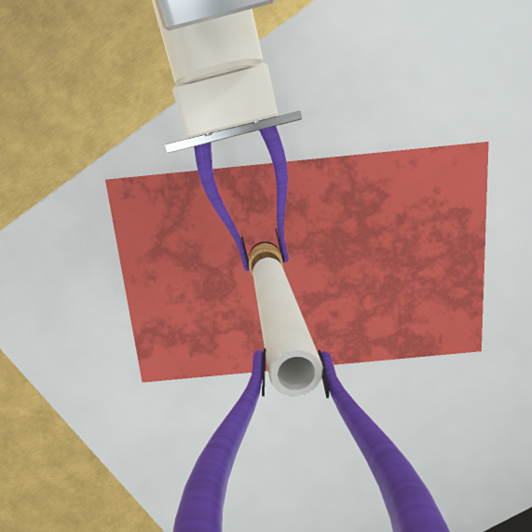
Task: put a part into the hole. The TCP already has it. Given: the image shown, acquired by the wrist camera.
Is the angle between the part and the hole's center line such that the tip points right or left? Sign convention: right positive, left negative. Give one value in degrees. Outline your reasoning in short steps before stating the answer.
Tip at [268, 272]
50 mm back along its center line: [275, 299]
If it were straight, that would be at [271, 299]
The difference has a component of 4.2 px right
At about 1.76 px/mm, that's 4.2 / 1.76 = 2.4 mm
Its rear end leans asin(2.4 / 50) = 3° that way, so its tip points left
So: -3

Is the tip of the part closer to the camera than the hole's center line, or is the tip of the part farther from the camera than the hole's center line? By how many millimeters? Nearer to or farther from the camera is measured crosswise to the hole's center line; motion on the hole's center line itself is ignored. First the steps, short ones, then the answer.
Tip at [268, 272], hole at [266, 266]
Gap along the axis ≈ 22.6 mm
Pushed straight in, it lands at [266, 263]
Its miss has a component of 3.0 px closer to the camera
Scale that way ≈ 1.28 px/mm
Offset = 3.0 / 1.28 = 2.3 mm
So: 2.3 mm closer

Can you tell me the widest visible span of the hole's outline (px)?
30

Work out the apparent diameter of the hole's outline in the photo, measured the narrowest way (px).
28

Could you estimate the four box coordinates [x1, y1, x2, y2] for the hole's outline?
[251, 251, 280, 280]

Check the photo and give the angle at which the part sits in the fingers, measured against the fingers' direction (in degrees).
5

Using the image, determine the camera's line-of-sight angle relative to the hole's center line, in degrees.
17

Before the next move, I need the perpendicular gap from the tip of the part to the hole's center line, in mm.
2.4
